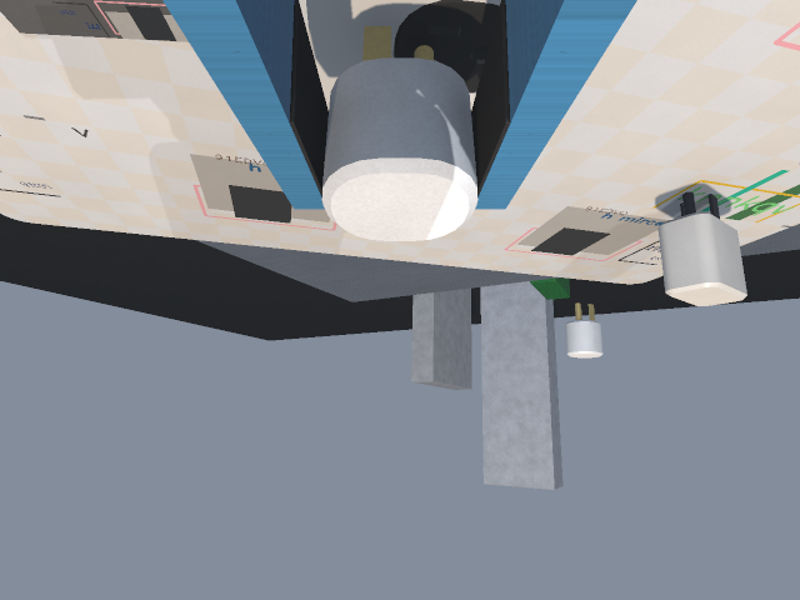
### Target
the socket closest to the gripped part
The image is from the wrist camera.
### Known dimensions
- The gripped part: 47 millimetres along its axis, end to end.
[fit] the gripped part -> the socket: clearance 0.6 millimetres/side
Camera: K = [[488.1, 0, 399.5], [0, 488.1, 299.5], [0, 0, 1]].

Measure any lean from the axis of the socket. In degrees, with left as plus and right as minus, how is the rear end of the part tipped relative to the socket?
-2°
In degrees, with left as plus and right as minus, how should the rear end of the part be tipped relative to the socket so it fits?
+2°
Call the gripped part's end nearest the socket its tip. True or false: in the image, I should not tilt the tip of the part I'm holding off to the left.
True
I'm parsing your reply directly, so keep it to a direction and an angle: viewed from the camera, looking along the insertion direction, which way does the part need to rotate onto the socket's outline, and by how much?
clockwise 6°
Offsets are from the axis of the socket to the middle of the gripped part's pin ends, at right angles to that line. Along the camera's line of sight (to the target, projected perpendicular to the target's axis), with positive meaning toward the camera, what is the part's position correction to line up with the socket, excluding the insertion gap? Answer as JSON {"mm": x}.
{"mm": -2}
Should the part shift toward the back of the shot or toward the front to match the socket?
Toward the back
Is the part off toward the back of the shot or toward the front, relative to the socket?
Toward the front
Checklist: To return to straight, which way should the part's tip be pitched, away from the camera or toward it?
The tip should be pitched 11° toward the camera.
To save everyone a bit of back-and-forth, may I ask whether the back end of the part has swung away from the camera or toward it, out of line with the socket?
Toward
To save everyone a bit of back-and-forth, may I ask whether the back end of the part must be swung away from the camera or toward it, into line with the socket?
Away
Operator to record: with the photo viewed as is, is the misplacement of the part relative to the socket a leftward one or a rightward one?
Leftward
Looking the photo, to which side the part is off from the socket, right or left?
Left
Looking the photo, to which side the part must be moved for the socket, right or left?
Right
